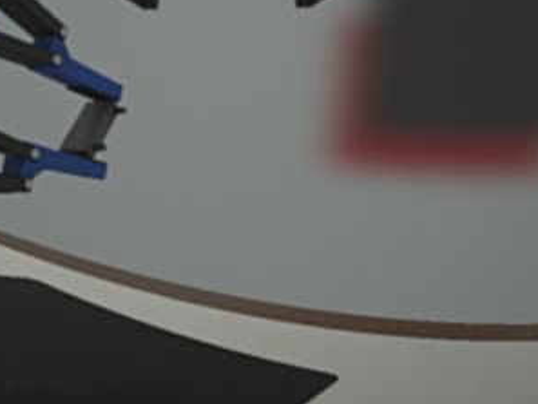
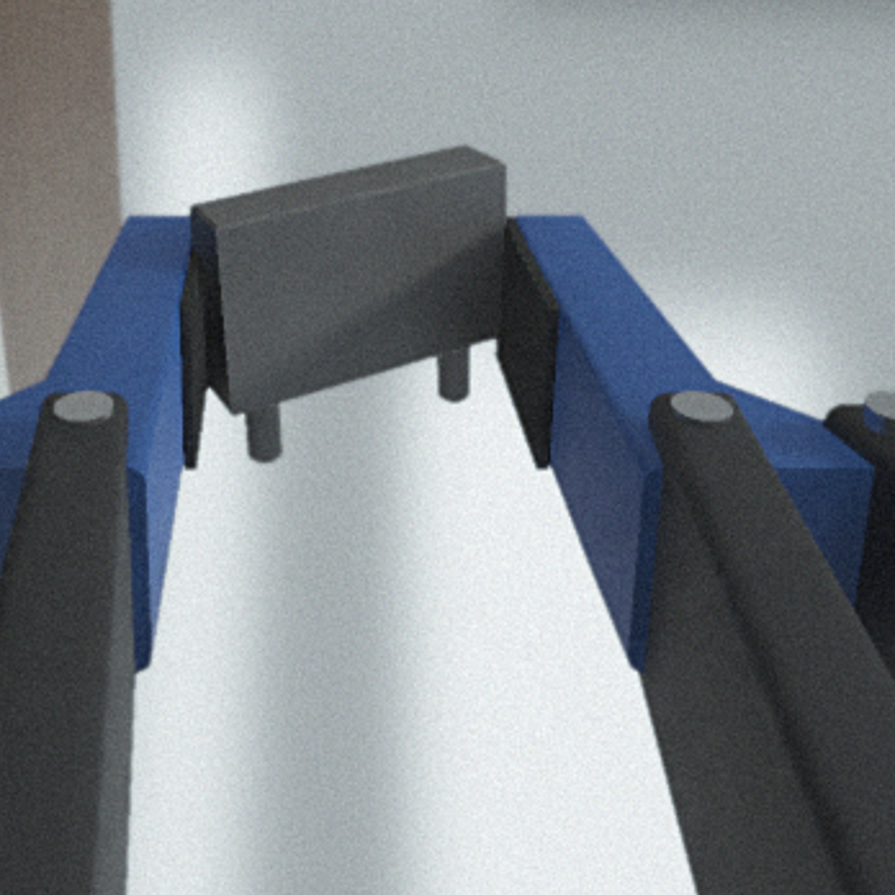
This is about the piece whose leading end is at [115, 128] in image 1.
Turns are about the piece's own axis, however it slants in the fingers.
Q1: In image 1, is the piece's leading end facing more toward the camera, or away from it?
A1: Toward

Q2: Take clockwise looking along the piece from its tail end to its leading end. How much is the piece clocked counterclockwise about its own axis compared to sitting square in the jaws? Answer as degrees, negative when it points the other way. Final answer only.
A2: 24.7

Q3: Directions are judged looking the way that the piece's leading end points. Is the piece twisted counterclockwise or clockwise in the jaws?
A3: Counterclockwise

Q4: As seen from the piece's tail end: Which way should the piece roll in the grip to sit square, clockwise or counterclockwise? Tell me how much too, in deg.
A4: Clockwise, 24.7 deg
